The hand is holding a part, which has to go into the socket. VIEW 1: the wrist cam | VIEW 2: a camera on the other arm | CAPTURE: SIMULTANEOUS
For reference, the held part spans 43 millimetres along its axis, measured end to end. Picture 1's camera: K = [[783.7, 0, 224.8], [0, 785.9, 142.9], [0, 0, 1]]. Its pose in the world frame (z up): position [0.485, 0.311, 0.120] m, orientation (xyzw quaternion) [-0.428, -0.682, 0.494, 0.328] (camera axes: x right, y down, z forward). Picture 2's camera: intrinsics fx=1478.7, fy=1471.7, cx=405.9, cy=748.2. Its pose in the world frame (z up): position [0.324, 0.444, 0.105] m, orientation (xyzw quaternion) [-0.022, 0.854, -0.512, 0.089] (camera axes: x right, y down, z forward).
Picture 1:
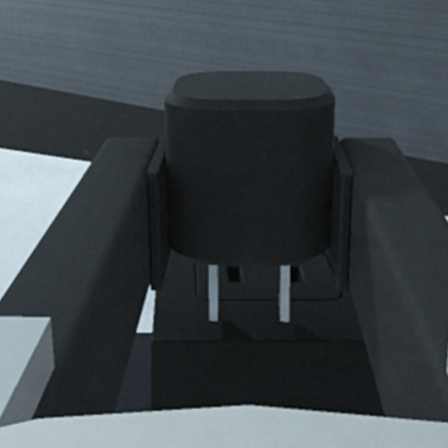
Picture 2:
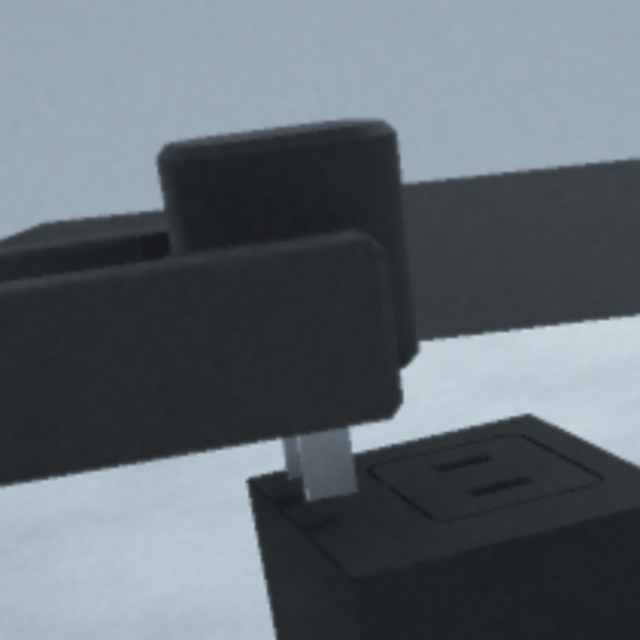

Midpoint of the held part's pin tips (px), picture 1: (249, 314)
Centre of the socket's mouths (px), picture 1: (264, 273)
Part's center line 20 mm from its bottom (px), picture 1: (249, 211)
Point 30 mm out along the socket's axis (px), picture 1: (271, 134)
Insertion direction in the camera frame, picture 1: [-0.03, 0.95, 0.30]
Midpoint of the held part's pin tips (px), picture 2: (321, 486)
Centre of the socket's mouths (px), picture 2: (480, 474)
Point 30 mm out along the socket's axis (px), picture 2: (453, 235)
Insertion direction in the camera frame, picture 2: [0.13, 0.88, 0.46]
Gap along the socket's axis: 1.7 mm
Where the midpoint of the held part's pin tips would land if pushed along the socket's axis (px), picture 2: (323, 499)
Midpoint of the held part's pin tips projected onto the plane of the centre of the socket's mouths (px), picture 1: (248, 323)

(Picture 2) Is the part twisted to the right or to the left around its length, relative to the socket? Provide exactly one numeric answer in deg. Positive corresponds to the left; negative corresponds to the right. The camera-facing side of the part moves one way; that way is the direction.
5

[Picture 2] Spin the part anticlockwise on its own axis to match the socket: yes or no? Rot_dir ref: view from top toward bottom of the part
Yes

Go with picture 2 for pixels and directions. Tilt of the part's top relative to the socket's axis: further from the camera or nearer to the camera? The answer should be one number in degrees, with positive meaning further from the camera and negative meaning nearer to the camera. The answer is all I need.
2

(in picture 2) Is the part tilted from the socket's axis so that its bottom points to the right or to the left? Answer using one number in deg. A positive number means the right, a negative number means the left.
-1

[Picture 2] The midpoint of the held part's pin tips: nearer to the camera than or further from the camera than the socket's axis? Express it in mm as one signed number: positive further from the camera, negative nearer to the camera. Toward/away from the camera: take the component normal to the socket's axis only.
-1.3

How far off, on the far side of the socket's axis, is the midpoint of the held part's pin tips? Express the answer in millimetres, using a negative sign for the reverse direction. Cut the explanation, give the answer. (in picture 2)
-1.3

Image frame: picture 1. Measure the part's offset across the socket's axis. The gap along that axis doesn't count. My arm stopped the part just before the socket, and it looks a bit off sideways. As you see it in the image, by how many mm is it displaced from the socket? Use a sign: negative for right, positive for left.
+2.7 mm

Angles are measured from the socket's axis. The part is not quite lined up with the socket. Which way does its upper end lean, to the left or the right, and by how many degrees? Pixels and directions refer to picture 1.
To the left, 2°

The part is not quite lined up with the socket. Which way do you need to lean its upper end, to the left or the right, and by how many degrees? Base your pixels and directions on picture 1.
To the right, 2°

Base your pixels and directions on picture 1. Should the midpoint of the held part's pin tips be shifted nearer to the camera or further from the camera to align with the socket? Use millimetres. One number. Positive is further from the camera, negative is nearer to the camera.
20.4

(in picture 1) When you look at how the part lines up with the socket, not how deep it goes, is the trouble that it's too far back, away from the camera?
No
